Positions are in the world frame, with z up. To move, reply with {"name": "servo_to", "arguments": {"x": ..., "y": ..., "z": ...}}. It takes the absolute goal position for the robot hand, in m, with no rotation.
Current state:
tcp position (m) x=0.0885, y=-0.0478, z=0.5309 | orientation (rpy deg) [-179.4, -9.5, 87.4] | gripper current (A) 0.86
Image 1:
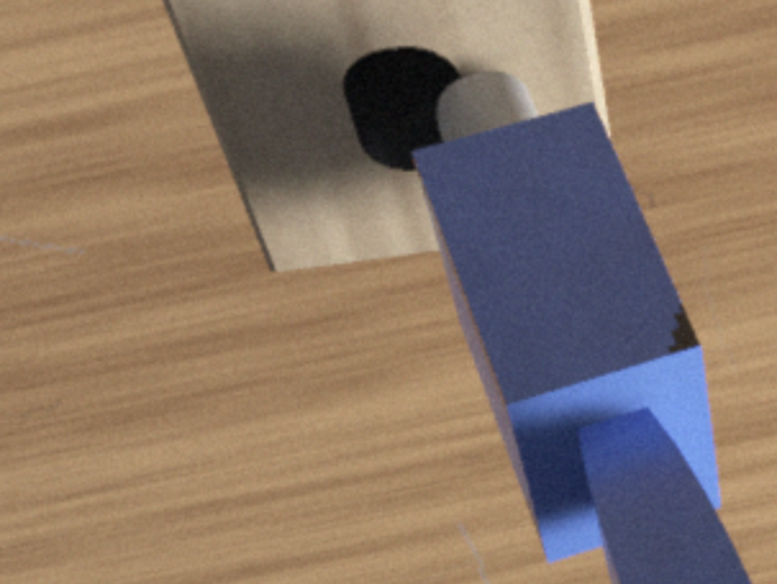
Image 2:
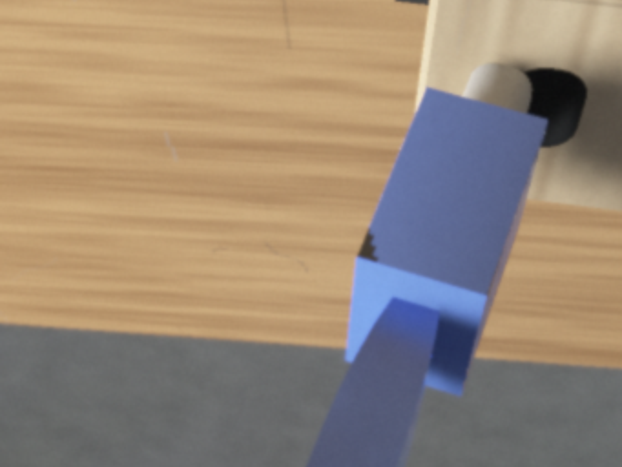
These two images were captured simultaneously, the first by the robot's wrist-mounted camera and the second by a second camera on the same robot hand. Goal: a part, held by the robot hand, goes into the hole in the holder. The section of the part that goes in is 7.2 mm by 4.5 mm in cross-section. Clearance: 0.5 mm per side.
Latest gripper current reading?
0.86 A
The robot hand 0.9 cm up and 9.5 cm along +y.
{"name": "servo_to", "arguments": {"x": 0.0885, "y": 0.0472, "z": 0.5399}}
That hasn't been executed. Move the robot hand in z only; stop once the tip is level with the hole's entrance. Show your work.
Now at x=0.0885, y=-0.0478, z=0.5309
Move by x=0.0000, y=0.0000, z=-0.0006
x: 0.0885 + 0.0000 = 0.0885
y: -0.0478 + 0.0000 = -0.0478
z: 0.5309 - 0.0006 = 0.5303
So: {"name": "servo_to", "arguments": {"x": 0.0885, "y": -0.0478, "z": 0.5303}}
